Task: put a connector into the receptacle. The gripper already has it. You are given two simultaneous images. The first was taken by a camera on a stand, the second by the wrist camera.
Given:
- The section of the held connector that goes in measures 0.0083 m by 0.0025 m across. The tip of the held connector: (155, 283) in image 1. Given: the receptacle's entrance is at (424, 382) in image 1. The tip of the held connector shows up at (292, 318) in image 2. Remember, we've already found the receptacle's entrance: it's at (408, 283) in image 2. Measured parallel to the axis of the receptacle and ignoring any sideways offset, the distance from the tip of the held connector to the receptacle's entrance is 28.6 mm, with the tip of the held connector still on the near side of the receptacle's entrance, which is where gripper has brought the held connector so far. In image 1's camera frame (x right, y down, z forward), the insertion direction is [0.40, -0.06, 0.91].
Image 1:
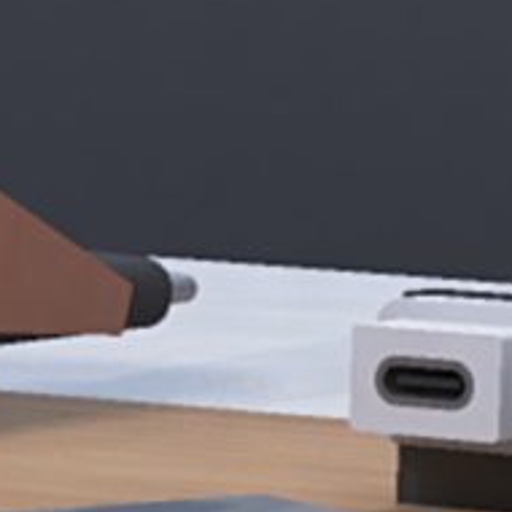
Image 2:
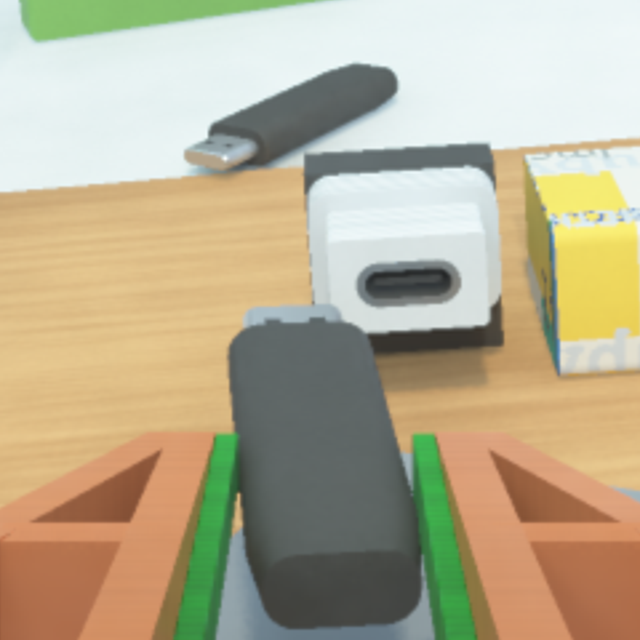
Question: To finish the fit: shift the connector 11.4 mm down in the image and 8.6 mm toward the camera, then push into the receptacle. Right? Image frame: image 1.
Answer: Not yet. Swing the connector's tail end 5 degrees away from the camera, pivoting on its leading end. Twist it 4 degrees counterclockwise, as seen from its tail end. Then make that move, and slide it straight in.

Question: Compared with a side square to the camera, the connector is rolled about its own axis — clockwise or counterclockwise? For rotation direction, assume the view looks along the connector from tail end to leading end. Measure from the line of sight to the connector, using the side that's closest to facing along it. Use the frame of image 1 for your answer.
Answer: clockwise
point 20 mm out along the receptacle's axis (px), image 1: (311, 400)
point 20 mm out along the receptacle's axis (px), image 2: (418, 373)
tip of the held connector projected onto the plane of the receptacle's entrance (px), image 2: (297, 196)
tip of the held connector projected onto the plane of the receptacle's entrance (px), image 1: (330, 270)

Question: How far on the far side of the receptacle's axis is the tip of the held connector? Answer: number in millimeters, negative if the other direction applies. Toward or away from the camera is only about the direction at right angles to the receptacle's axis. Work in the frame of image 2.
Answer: -9.5
